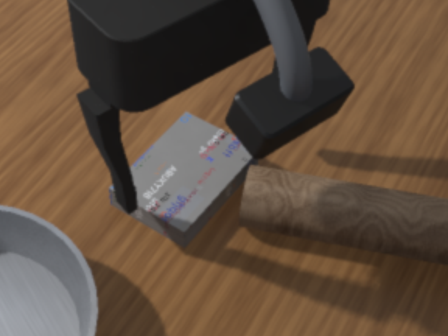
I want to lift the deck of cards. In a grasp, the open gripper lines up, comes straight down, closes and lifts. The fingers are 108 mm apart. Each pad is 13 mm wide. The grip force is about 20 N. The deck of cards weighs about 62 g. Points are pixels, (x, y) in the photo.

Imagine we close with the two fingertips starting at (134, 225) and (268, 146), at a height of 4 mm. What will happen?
It's held firmly, and lifts cleanly.
